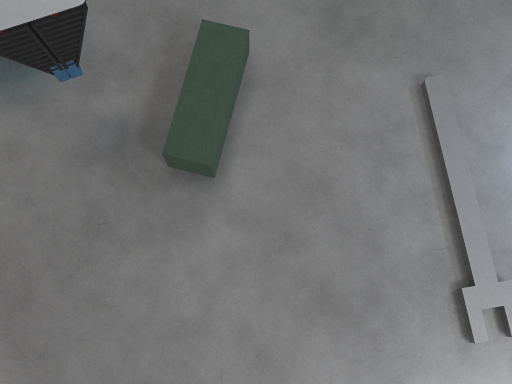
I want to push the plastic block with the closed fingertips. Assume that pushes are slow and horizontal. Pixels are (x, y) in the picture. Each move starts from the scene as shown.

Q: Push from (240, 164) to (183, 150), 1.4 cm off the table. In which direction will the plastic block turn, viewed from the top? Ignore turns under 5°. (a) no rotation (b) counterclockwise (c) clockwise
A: c

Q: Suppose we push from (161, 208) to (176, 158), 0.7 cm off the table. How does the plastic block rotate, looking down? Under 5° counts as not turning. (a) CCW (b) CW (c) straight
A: c

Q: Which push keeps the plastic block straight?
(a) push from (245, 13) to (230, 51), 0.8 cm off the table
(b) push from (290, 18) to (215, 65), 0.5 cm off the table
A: (a)

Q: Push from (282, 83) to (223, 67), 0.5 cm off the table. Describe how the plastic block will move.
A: It slides, and turns counterclockwise by about 25° (seen from above).

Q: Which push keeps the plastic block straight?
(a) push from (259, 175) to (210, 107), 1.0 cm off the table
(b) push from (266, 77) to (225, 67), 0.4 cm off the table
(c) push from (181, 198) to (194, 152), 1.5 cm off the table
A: (c)

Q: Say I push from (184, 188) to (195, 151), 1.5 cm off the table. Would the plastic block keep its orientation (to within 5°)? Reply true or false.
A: true

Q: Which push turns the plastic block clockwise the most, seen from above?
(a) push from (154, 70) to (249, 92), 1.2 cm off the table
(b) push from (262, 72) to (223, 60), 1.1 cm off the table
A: (a)
